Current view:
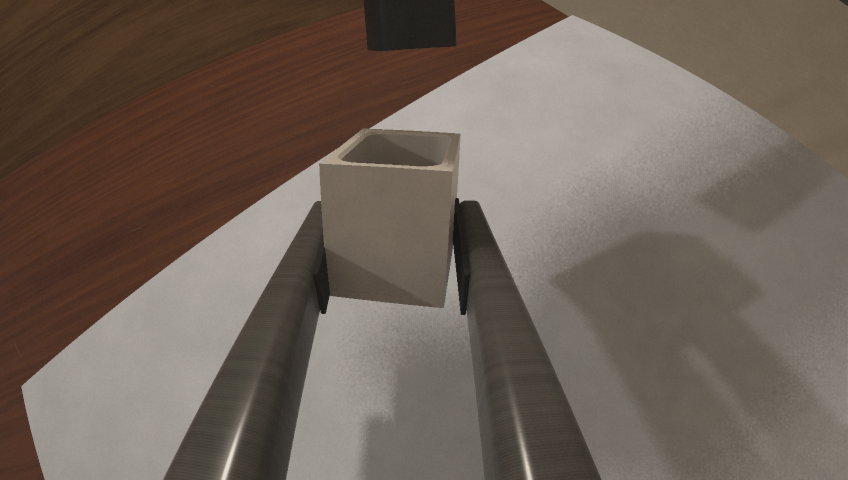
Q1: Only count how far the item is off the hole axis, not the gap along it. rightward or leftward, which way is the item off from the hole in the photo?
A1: rightward
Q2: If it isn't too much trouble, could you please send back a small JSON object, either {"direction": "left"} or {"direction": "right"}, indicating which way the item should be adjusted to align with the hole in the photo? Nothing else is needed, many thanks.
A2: {"direction": "left"}
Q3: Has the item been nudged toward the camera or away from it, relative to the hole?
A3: Away from it
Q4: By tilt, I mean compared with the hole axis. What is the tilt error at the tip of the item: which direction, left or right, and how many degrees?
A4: Right, 5.1°
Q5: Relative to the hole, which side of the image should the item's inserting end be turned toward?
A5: Left
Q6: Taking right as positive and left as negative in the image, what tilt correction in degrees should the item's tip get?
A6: -5.1°
